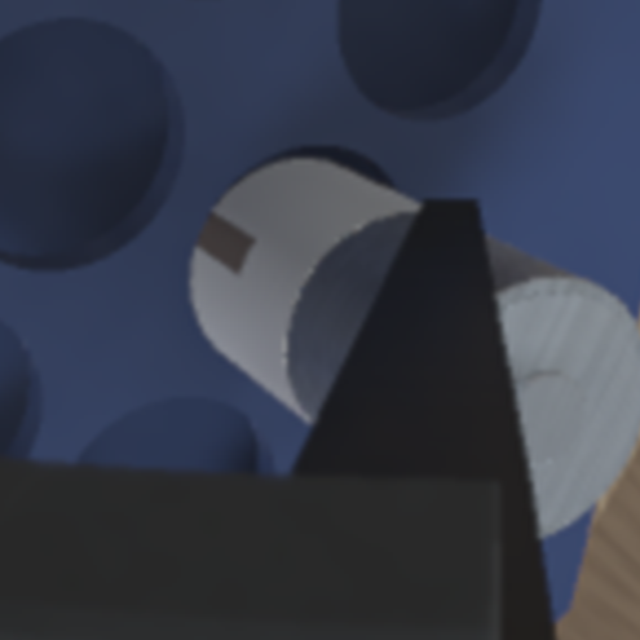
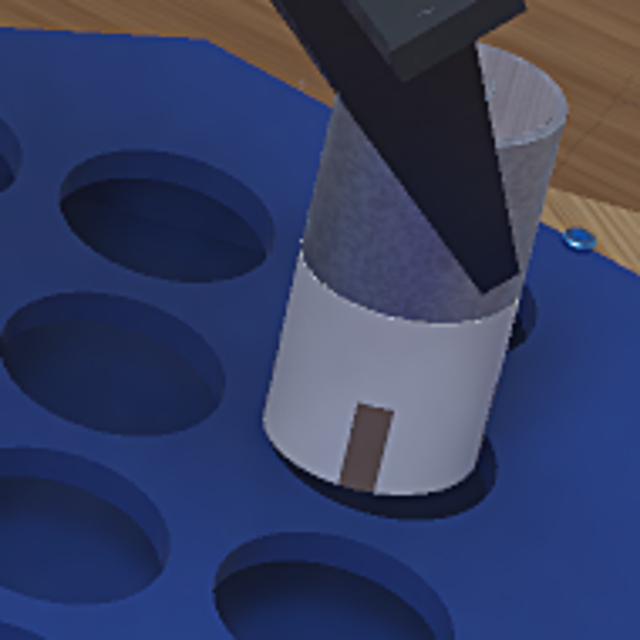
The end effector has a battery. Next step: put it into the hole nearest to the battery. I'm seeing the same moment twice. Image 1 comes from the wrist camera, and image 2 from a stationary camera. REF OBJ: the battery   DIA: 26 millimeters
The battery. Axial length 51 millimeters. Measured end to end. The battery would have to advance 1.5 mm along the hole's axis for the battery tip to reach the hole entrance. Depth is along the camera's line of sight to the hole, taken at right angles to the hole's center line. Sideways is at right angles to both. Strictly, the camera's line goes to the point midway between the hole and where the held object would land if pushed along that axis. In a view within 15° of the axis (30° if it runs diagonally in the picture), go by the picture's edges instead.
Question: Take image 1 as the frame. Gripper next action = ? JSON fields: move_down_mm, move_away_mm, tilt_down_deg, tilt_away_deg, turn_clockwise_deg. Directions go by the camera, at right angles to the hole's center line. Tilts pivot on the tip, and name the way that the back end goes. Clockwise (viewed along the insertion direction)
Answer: {"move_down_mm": -1.5, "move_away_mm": 1.4, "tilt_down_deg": 4, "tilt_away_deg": 5, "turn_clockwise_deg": 0}
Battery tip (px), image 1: [293, 267]
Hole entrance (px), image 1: [303, 259]
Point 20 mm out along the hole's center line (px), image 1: [388, 327]
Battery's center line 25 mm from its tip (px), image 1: [399, 333]
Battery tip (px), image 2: [369, 436]
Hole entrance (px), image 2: [381, 444]
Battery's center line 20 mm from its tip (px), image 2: [402, 300]
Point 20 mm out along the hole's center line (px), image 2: [424, 319]
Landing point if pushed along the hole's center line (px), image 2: [366, 445]
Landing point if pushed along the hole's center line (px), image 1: [287, 262]
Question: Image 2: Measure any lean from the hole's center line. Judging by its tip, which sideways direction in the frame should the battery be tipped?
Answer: Left
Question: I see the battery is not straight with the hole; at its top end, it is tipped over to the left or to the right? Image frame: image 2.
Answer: It is tipped to the left.
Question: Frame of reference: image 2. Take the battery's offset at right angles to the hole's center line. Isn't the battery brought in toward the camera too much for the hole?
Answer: Yes
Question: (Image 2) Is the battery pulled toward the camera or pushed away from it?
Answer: pulled
